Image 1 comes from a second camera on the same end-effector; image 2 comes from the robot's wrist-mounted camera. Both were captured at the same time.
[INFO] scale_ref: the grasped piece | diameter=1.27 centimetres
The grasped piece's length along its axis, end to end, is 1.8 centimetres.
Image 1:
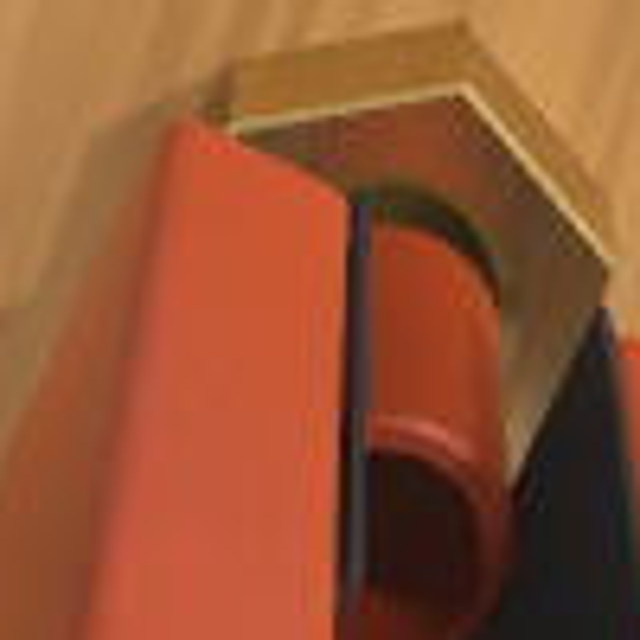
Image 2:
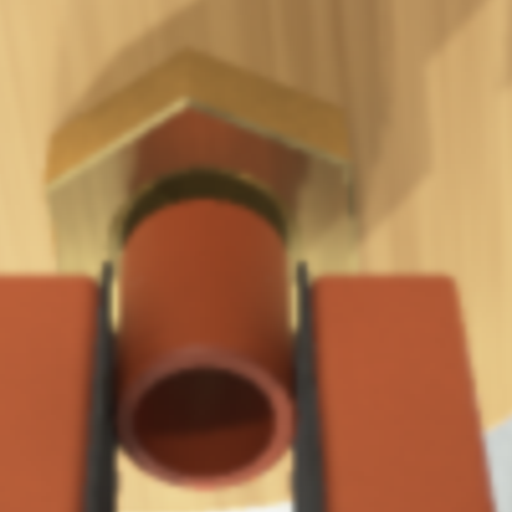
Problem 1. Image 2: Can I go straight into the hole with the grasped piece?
Yes. It's lined up and straight, so slide it straight in.
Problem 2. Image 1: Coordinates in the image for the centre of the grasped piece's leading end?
(382, 342)
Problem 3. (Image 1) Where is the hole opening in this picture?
(383, 311)
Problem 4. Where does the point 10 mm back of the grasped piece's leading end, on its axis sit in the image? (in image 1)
(381, 452)
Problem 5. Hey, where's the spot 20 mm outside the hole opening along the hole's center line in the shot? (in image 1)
(383, 540)
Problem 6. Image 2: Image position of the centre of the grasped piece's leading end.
(204, 271)
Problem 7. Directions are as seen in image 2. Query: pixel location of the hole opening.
(204, 250)
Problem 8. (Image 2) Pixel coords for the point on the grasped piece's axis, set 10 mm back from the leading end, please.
(204, 352)
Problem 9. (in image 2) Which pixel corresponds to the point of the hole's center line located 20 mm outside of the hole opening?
(203, 416)
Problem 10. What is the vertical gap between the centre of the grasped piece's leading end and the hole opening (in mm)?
2.9
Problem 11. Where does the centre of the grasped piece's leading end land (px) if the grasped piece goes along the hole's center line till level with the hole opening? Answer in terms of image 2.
(204, 249)
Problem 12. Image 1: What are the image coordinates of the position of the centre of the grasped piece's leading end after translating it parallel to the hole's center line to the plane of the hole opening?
(382, 312)
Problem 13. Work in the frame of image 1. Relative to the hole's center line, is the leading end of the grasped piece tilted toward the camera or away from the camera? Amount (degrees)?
0°
